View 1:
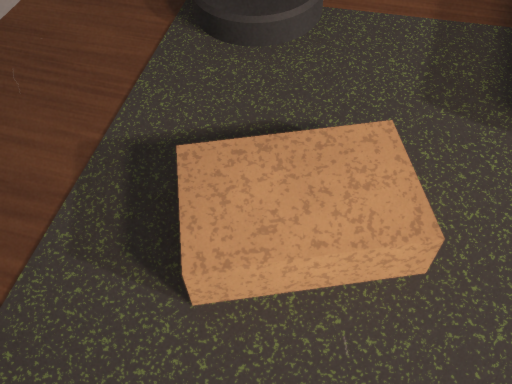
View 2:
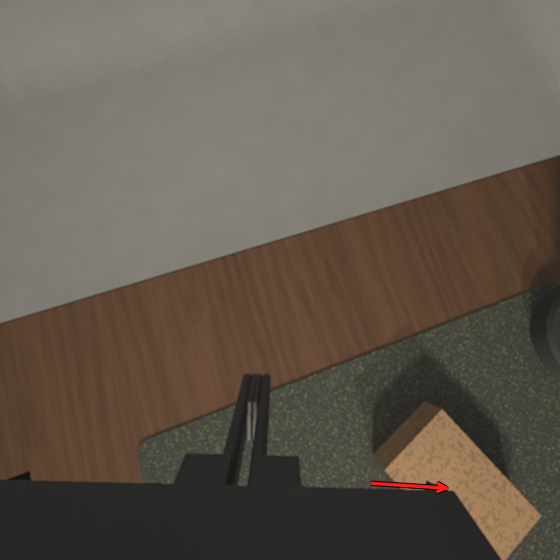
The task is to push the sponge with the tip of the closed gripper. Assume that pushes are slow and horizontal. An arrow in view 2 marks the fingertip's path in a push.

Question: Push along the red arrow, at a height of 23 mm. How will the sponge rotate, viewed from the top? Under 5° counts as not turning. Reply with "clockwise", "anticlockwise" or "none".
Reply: clockwise
